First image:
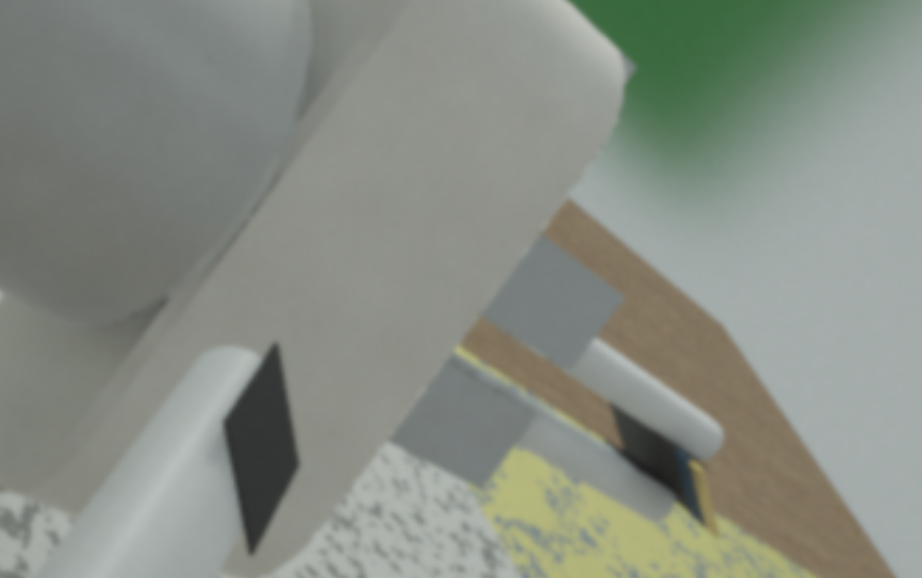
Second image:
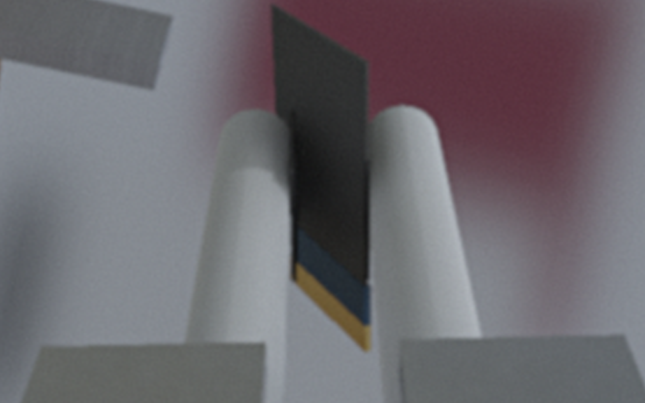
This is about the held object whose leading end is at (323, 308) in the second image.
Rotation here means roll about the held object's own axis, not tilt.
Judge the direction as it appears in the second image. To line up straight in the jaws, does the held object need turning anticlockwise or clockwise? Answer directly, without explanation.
clockwise
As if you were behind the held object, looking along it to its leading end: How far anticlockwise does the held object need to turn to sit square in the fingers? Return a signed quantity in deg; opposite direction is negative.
-30
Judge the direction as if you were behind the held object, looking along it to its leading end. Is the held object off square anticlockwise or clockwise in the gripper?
anticlockwise
